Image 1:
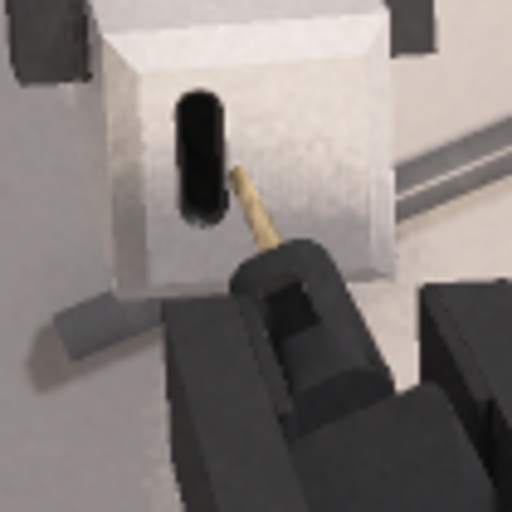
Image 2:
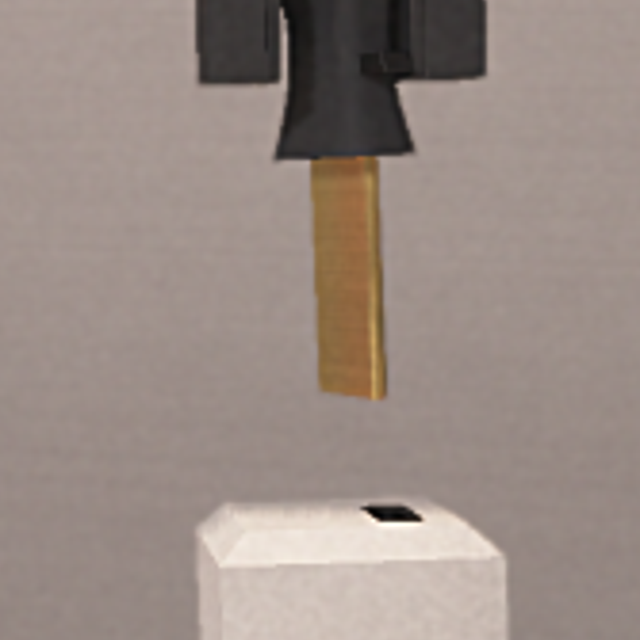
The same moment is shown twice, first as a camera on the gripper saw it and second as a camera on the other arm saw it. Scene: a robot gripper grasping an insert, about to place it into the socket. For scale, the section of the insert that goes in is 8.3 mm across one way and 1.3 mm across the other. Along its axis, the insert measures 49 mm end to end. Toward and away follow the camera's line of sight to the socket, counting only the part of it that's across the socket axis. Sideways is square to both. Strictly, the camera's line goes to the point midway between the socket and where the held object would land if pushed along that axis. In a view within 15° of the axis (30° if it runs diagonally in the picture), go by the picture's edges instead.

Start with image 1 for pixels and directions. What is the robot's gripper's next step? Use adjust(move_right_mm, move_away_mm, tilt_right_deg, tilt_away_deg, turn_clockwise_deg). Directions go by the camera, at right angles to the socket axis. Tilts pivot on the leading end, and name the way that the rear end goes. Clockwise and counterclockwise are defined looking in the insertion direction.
adjust(-2.2, -1.1, -1, 2, 23)

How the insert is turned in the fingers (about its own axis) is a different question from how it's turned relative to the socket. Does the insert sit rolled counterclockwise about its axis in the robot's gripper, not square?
yes

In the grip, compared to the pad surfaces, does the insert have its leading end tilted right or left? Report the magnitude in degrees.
left, 1 deg

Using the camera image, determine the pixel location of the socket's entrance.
(201,158)

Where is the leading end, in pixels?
(260,216)

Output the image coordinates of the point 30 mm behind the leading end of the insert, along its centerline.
(357,440)

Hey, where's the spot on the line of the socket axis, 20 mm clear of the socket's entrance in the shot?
(252,293)

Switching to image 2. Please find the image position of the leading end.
(352,395)

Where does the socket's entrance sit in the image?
(392,513)

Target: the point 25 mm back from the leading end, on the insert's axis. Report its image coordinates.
(339,57)

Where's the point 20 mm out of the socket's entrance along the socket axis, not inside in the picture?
(380,242)

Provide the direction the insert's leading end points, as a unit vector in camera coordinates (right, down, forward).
[0.04, 1.00, 0.01]

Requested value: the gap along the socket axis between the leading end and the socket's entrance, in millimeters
8.8 mm

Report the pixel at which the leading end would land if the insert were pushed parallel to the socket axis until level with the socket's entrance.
(357,514)

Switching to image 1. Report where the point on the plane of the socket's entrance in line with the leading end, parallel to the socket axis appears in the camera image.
(237,160)
